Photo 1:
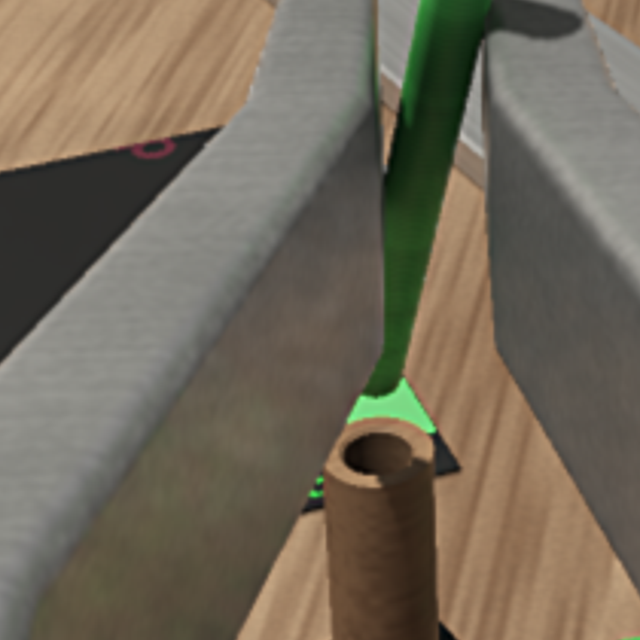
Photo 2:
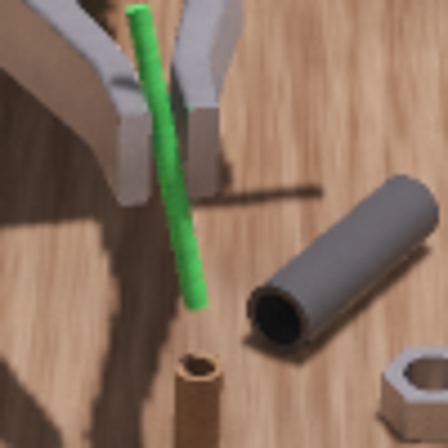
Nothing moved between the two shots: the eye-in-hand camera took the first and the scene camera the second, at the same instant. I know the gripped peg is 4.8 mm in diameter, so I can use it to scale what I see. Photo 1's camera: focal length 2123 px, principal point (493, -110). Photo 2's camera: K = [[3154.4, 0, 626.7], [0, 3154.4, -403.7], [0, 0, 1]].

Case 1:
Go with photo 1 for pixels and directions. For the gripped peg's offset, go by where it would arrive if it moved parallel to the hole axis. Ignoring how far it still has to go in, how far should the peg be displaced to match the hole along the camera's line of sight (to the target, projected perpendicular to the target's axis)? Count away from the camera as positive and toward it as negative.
+4.4 mm

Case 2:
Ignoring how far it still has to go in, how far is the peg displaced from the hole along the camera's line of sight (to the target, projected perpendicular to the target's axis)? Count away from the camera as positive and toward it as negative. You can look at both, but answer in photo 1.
-4.4 mm

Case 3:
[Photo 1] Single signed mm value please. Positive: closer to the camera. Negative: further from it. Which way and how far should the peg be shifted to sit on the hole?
-4.4

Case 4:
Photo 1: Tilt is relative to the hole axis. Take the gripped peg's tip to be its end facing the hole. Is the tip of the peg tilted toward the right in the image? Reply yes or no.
no

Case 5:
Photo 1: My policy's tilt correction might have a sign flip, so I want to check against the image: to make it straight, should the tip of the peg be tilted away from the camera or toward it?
The tip should be tilted toward the camera.

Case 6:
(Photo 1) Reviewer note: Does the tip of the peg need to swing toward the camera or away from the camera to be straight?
The tip needs to swing 21° toward the camera.
